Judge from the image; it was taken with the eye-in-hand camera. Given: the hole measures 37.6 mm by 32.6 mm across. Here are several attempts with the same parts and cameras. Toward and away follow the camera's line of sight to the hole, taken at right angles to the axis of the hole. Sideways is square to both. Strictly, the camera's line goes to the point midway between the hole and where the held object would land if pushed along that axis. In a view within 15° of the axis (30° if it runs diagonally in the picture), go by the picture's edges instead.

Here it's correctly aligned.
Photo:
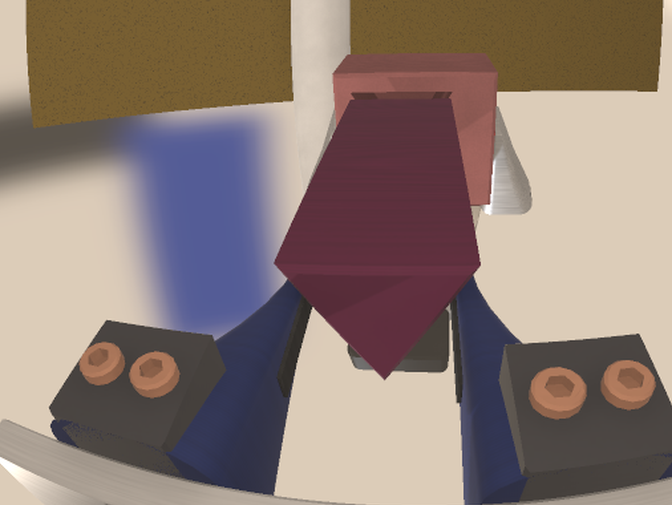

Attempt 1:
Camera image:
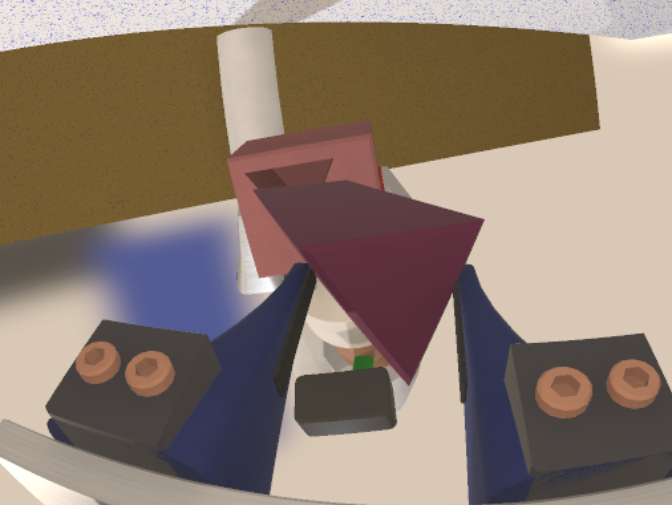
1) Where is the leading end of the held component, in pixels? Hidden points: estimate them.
[302, 211]

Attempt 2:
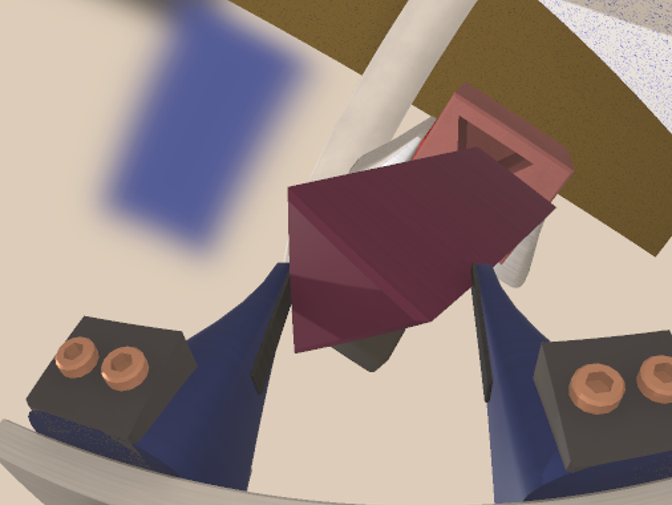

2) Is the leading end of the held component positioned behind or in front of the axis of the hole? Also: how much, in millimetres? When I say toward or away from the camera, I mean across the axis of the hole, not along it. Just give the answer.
2.0 mm behind

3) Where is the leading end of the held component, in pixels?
[502, 198]

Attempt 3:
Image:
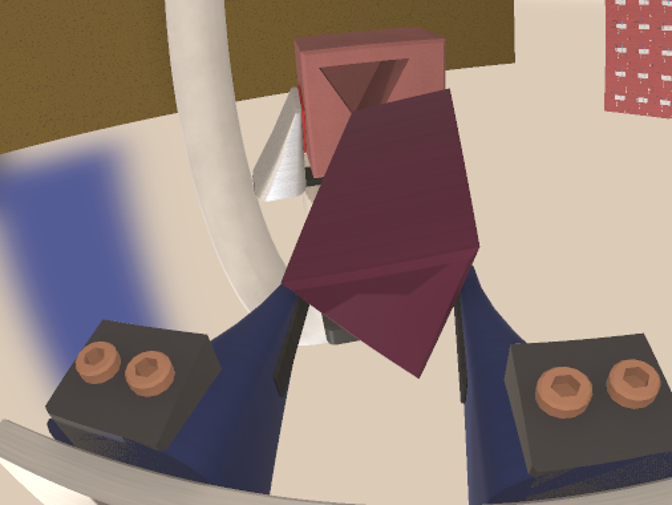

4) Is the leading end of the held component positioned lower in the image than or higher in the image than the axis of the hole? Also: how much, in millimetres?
6.7 mm lower

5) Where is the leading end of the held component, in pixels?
[407, 125]

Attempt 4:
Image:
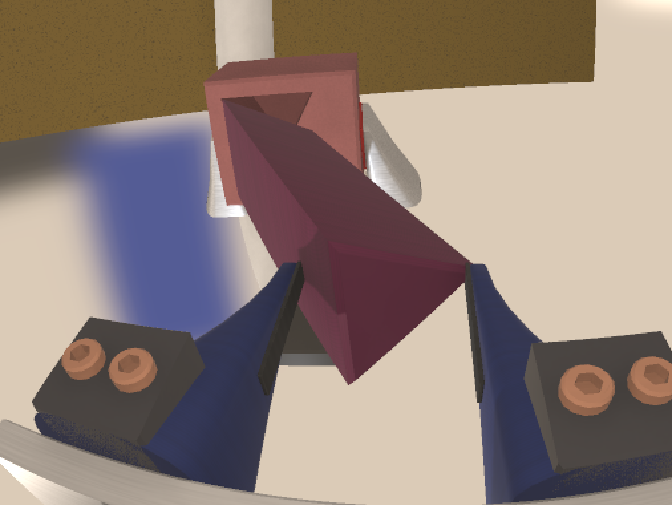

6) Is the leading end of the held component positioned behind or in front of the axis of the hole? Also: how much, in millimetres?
0.3 mm in front

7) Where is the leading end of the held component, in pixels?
[257, 141]

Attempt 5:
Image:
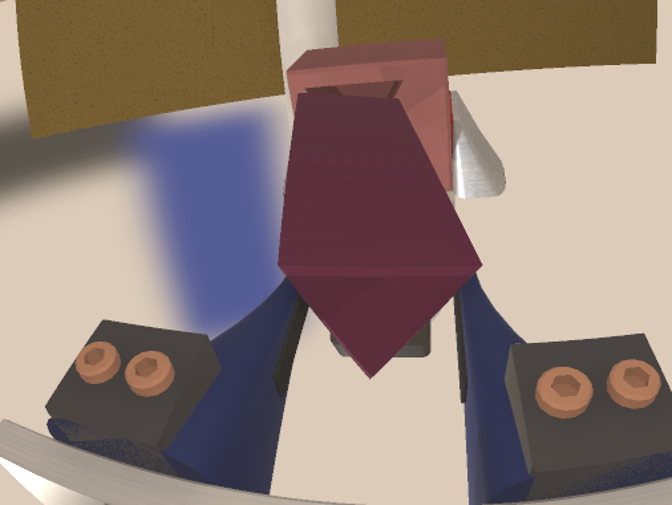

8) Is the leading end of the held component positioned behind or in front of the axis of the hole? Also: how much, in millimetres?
1.1 mm behind

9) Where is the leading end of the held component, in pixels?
[346, 121]

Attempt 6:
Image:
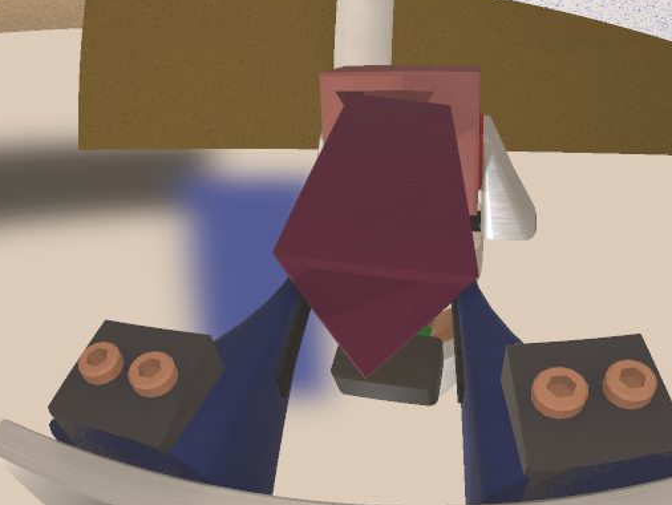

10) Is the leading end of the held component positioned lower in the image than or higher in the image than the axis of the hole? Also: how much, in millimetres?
1.0 mm lower

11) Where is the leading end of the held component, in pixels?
[397, 125]

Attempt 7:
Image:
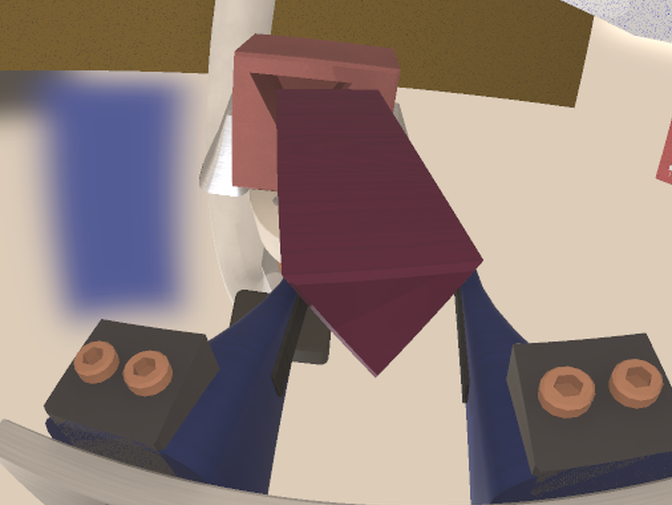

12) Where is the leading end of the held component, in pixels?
[326, 115]
